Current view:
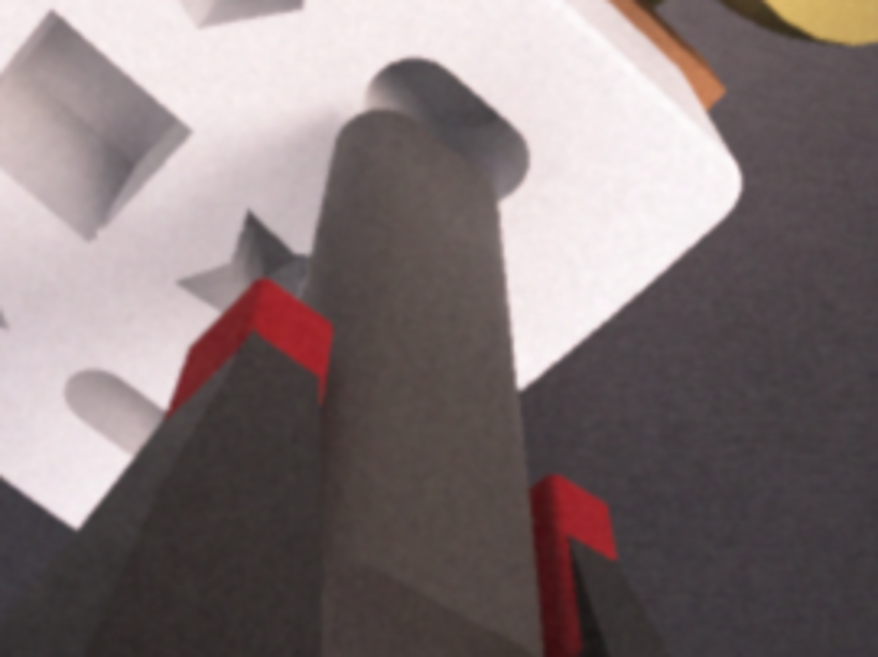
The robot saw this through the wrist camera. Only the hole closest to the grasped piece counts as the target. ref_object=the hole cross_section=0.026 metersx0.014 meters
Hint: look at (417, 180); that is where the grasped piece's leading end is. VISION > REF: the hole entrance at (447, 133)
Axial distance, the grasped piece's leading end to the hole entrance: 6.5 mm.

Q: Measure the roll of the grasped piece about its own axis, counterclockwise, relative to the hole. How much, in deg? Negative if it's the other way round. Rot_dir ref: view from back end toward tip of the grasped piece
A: 2

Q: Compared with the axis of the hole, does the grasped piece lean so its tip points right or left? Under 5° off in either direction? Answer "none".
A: none

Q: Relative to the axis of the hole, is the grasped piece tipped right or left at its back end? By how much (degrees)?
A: 0°

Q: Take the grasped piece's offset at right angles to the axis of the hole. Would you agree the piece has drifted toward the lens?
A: No

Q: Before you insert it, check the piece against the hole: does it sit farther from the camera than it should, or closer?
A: Farther
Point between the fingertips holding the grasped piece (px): (406, 438)
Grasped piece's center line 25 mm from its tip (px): (412, 282)
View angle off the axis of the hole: 24°
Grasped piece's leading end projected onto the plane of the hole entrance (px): (418, 159)
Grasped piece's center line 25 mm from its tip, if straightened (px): (412, 282)
